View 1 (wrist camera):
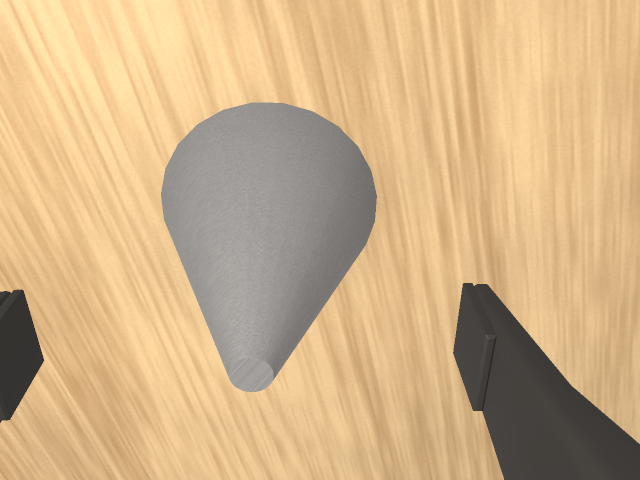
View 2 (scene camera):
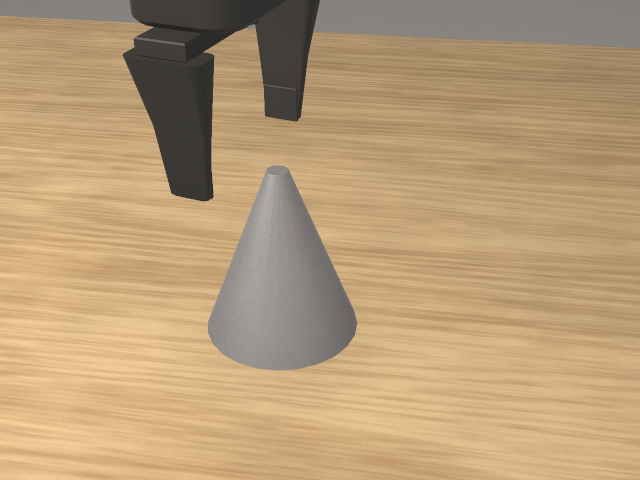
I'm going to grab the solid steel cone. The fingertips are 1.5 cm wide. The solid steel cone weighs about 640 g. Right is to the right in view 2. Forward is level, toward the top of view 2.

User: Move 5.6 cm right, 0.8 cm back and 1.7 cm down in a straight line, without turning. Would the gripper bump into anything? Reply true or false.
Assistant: false
